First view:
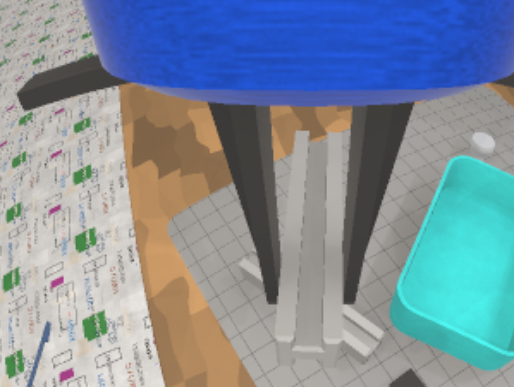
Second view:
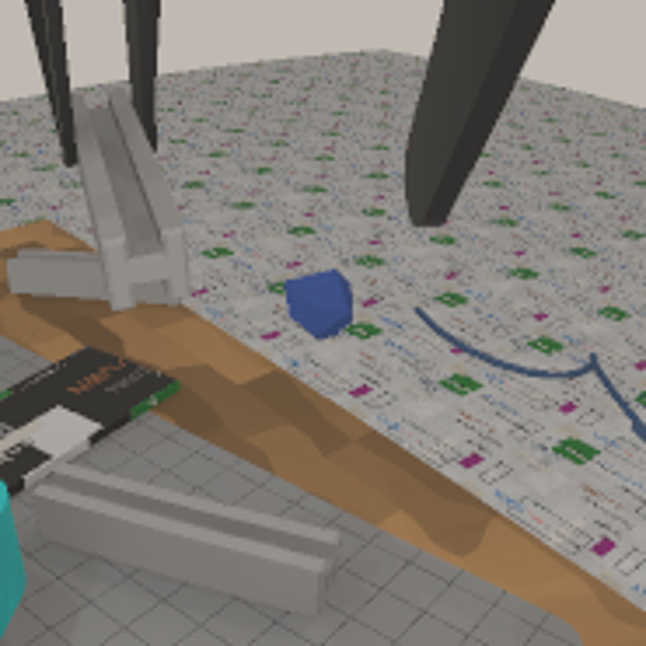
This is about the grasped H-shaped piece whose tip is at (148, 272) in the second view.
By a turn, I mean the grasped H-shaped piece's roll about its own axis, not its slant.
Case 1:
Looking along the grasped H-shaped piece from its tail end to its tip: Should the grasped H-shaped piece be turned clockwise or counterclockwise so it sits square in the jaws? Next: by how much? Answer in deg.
Counterclockwise, 2°
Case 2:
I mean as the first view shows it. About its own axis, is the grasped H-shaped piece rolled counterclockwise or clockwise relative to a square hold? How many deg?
Clockwise, 2°
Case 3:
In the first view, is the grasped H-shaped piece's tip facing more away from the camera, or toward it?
Away
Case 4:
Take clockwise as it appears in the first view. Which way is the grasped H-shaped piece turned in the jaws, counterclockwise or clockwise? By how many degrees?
Clockwise, 2°
